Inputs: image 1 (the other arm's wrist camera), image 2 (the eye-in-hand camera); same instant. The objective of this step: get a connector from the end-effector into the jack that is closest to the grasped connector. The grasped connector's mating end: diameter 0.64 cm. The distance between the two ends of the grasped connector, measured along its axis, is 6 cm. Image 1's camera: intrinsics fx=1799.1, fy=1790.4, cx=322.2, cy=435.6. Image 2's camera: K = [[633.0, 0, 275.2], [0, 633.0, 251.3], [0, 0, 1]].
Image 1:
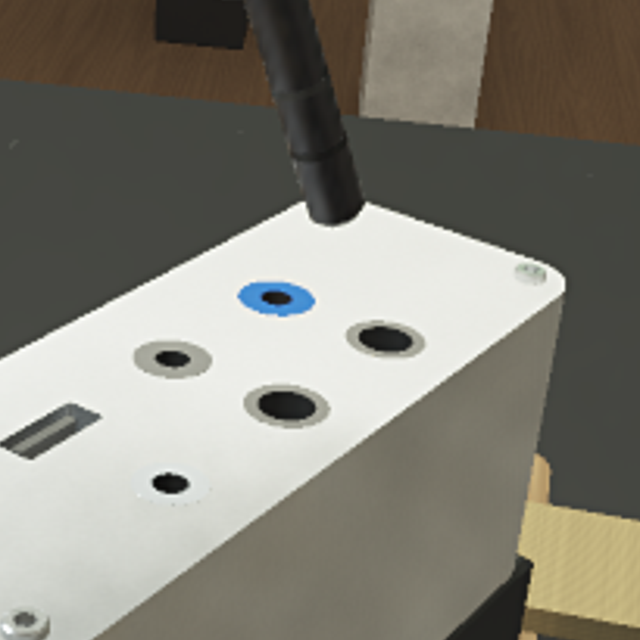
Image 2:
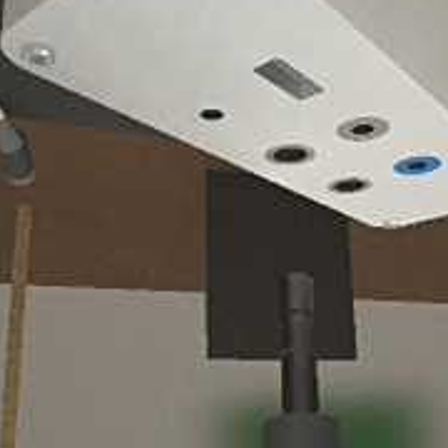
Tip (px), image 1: (339, 216)
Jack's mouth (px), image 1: (286, 405)
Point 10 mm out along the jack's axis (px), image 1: (294, 329)
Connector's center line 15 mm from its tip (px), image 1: (304, 97)
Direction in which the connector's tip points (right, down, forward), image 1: [0.24, 0.76, 0.61]
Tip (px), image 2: (295, 277)
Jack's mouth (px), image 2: (290, 155)
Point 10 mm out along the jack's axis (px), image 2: (292, 203)
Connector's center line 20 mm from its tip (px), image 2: (299, 372)
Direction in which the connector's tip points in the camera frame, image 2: [-0.02, -0.80, 0.60]
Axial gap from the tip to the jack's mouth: 23.7 mm
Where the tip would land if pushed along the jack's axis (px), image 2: (290, 163)
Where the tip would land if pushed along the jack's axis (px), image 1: (318, 402)

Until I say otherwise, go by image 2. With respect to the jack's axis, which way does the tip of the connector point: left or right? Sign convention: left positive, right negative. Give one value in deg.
0

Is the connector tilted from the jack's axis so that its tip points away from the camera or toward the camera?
Away

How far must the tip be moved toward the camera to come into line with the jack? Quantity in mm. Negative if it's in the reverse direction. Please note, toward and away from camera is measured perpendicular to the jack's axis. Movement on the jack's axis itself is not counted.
4.0

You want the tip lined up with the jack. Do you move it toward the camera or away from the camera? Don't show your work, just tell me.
Toward

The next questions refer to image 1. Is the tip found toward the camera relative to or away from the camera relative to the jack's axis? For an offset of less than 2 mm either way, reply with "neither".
neither

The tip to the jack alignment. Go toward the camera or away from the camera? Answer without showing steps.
Toward
